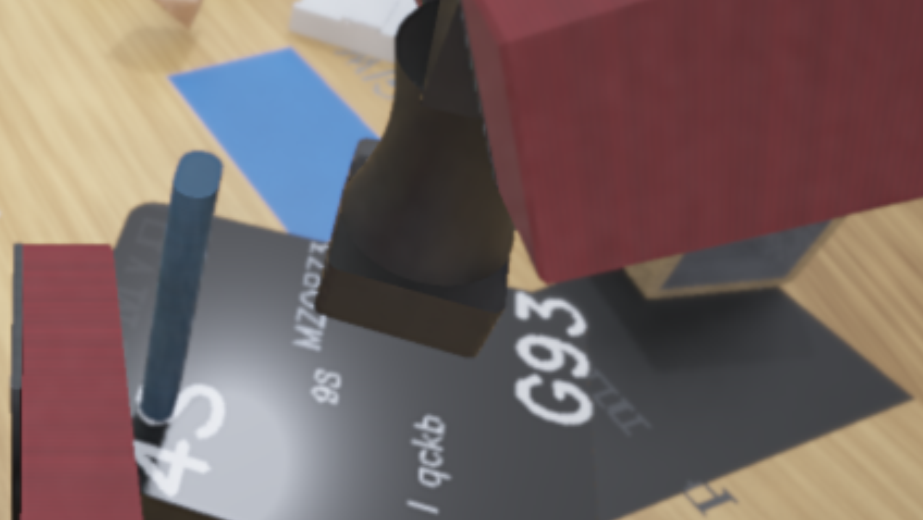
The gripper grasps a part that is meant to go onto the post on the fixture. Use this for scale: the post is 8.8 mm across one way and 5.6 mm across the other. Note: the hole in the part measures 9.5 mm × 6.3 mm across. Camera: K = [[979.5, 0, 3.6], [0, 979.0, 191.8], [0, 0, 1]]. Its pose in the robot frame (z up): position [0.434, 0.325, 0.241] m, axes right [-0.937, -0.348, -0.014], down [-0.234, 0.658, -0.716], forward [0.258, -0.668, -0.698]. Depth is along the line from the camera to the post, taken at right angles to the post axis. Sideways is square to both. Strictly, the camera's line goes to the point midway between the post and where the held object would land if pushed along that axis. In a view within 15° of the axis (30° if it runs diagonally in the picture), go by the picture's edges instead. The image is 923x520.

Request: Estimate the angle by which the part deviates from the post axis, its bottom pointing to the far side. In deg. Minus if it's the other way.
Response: 4.0
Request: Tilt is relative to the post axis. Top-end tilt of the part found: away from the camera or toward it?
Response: The top end is tilted 4.0° toward the camera.
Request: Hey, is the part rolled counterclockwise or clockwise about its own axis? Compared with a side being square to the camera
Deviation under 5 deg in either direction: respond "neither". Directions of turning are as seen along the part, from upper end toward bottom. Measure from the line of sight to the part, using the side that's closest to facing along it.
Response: counterclockwise
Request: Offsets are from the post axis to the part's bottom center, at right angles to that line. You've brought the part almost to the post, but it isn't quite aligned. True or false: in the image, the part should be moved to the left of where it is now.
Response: True
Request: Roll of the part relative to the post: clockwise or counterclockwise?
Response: clockwise
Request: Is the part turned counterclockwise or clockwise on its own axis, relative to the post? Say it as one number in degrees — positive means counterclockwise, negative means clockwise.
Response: -2.2
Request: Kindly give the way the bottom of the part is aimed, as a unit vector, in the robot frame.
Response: [0.00, -0.07, -1.00]
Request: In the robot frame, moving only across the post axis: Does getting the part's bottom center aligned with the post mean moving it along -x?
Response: no
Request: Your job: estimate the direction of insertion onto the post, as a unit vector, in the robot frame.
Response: [0.00, 0.00, -1.00]
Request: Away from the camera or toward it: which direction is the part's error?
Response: Toward the camera.
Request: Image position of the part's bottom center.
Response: (404, 266)
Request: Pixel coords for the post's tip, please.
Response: (198, 173)
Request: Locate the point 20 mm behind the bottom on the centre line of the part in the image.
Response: (461, 136)
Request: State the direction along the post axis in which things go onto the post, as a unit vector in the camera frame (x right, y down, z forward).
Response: [0.01, 0.72, 0.70]
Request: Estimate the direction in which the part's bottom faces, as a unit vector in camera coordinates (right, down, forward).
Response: [0.04, 0.67, 0.74]
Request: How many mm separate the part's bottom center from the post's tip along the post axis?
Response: 1.9 mm
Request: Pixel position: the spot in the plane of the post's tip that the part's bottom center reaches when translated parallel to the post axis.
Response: (400, 278)
